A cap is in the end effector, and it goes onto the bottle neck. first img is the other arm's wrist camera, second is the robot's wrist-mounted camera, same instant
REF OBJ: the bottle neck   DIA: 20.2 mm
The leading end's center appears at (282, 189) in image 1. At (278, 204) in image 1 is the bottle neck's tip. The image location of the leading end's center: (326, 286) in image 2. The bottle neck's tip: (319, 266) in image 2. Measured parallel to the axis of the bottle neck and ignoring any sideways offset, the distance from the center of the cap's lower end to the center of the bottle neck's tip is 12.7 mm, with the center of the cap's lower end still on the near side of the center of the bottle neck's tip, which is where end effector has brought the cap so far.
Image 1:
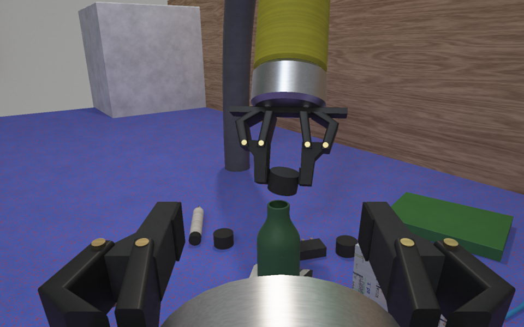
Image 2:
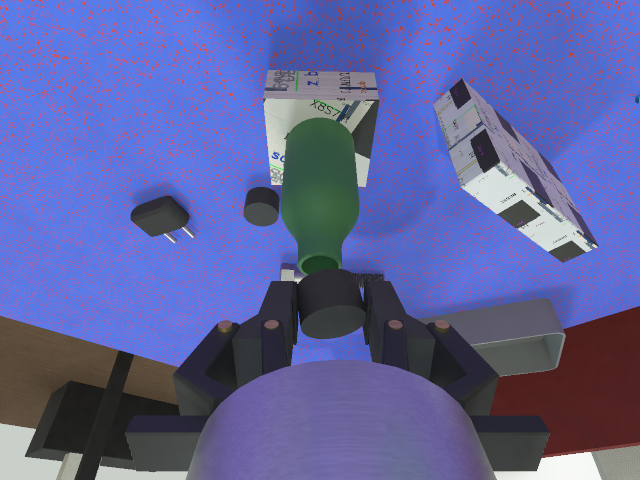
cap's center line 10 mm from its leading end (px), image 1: (283, 179)
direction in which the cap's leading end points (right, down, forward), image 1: [-0.15, 0.94, 0.32]
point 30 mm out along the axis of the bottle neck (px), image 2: (319, 328)
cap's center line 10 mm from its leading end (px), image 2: (330, 307)
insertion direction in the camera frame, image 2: [0.00, -0.78, 0.63]
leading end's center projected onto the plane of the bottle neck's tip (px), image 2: (326, 262)
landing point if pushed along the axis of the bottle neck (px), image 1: (282, 202)

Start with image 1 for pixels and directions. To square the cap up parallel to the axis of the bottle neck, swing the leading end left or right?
right

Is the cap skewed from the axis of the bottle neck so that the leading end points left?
yes

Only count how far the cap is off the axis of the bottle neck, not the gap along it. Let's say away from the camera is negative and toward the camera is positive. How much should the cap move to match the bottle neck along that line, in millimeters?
+3 mm

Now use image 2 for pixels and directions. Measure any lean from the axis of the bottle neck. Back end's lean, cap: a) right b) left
a

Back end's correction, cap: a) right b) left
b
